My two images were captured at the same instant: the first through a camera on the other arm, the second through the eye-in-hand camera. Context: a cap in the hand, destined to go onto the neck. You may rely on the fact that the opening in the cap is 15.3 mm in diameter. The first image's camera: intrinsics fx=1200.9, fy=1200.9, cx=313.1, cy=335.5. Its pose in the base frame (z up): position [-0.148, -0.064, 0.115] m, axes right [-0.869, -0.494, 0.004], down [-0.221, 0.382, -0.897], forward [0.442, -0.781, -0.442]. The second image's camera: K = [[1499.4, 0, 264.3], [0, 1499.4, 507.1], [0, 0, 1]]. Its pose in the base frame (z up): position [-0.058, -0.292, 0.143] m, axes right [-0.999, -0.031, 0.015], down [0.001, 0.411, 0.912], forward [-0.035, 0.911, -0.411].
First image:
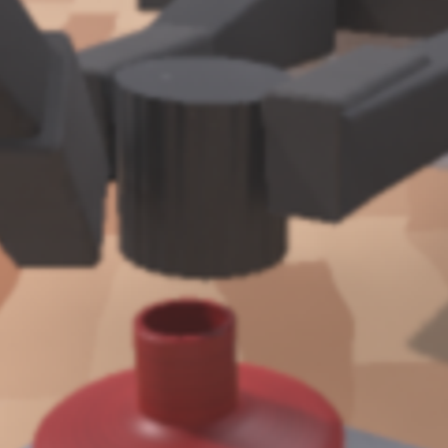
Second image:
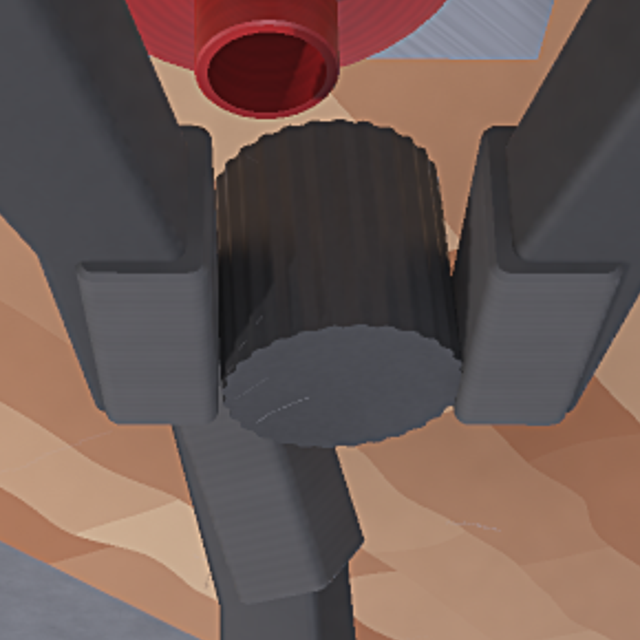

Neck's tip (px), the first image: (184, 318)
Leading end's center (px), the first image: (203, 246)
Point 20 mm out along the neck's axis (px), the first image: (177, 172)
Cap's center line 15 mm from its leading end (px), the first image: (205, 129)
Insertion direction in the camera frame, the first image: [0.00, 0.90, 0.44]
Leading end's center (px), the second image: (325, 194)
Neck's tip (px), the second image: (267, 73)
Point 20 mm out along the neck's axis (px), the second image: (270, 251)
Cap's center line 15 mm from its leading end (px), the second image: (337, 331)
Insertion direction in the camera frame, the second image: [-0.01, -0.91, 0.41]
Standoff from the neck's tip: 12.0 mm
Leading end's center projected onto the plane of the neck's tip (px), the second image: (321, 91)
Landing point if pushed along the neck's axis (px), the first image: (207, 333)

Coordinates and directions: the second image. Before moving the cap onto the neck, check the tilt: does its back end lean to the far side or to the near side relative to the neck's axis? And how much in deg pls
1 deg to the near side

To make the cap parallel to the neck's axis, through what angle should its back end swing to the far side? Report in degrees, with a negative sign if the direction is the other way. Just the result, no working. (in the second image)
1

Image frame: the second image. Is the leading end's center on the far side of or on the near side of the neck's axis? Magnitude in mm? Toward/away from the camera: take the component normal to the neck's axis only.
2.8 mm to the far side

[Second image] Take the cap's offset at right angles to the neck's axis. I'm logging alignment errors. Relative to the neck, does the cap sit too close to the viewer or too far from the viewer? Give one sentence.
It sits too far from the viewer.
